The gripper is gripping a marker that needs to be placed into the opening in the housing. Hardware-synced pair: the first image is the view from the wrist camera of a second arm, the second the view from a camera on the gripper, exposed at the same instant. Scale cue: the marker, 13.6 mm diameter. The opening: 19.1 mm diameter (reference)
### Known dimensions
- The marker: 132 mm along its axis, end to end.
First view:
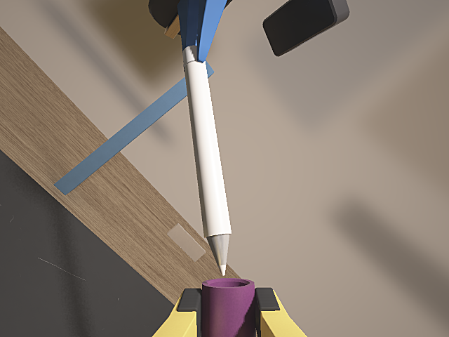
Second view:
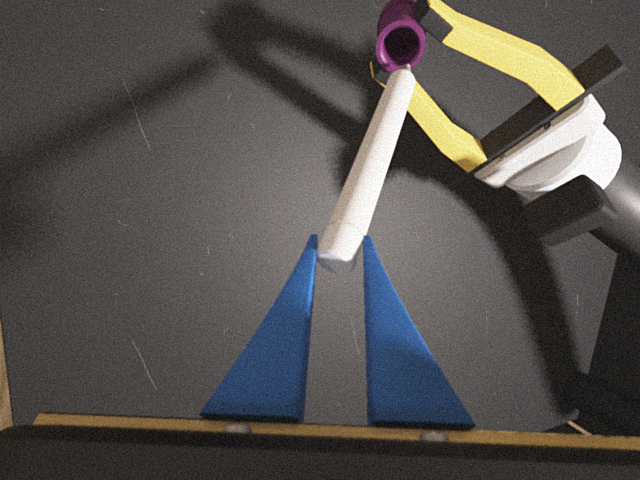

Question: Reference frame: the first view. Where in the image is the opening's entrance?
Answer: [228, 282]

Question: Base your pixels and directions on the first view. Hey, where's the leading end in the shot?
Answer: [223, 275]

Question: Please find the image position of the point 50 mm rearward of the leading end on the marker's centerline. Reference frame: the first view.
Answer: [209, 174]

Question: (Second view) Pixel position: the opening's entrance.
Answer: [399, 48]

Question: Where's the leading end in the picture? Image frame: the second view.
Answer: [407, 65]

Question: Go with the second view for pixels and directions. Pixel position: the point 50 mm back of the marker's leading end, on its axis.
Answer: [387, 119]

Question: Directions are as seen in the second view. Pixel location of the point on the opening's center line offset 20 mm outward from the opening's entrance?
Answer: [398, 64]

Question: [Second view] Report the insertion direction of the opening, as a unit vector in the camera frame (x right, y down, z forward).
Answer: [0.16, -0.77, 0.61]

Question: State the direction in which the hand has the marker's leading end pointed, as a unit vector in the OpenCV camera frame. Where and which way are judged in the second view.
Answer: [0.31, -0.79, 0.53]

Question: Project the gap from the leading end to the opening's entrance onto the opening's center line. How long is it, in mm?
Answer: 5 mm

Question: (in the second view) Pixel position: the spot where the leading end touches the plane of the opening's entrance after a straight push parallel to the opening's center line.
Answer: [408, 61]

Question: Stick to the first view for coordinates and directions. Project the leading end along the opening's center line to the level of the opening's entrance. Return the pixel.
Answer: [223, 286]

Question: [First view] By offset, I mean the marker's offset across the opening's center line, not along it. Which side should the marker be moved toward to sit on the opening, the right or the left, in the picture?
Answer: right

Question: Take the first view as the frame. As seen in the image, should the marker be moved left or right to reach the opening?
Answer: Right

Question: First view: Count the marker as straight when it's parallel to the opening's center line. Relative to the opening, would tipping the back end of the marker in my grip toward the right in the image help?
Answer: Yes

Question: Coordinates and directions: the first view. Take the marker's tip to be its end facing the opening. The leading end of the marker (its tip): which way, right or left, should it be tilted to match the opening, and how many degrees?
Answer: Left, 8.1°

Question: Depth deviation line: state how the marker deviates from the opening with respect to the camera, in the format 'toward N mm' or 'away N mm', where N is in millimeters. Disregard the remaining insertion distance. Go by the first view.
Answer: toward 8 mm

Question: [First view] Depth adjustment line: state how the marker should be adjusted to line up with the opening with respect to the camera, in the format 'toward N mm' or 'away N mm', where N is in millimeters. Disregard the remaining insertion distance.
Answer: away 8 mm

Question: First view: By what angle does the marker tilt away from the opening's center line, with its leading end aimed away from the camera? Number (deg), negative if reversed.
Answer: -5.0
